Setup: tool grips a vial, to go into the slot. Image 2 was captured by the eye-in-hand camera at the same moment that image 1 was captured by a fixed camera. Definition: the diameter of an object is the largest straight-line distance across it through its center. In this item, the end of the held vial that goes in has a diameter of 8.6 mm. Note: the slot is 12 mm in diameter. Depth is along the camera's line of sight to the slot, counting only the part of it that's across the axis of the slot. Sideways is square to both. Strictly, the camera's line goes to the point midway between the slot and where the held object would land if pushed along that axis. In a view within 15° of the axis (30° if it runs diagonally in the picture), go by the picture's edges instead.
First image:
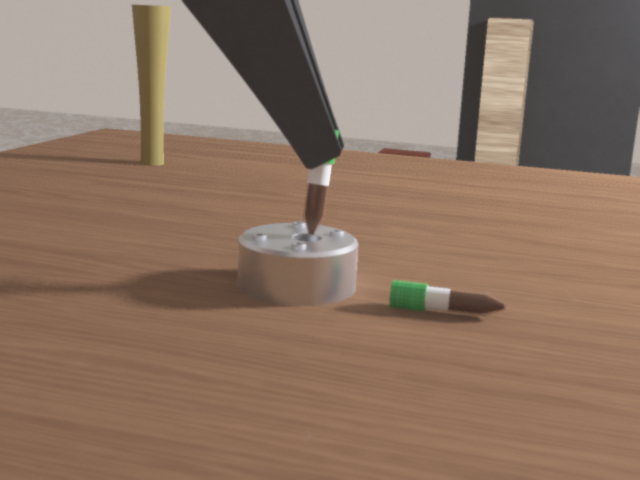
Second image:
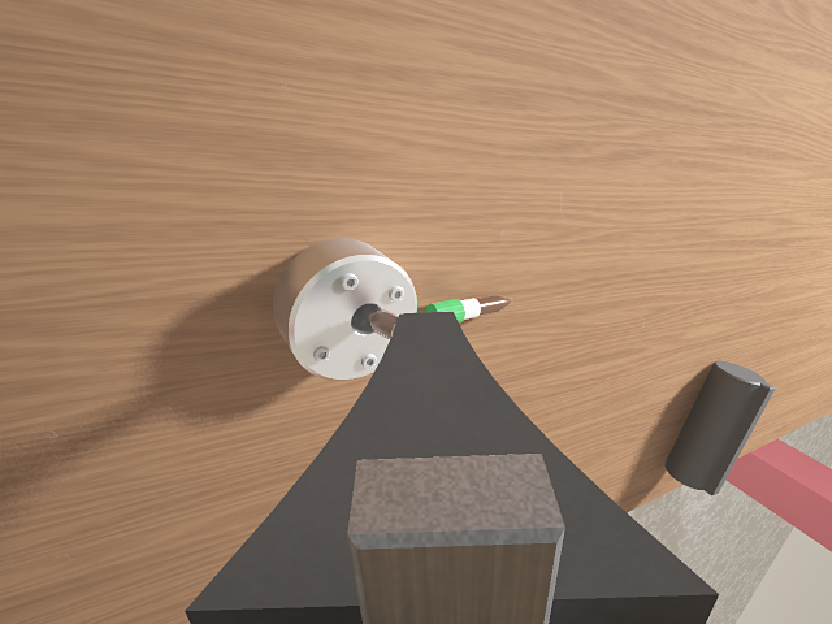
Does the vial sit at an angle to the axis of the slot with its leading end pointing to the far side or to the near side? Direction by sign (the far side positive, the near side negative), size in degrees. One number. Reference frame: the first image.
-10
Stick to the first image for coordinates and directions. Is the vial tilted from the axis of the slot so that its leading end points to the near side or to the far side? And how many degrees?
near side, 10°
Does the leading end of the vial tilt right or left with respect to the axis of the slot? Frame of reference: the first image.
left
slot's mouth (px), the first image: (306, 237)
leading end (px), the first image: (310, 236)
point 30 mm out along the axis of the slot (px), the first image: (310, 164)
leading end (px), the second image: (371, 316)
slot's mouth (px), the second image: (367, 319)
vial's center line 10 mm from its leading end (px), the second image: (385, 323)
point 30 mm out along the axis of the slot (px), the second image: (408, 360)
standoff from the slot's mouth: 0.4 mm
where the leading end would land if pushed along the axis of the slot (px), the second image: (371, 316)
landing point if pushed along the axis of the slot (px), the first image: (310, 237)
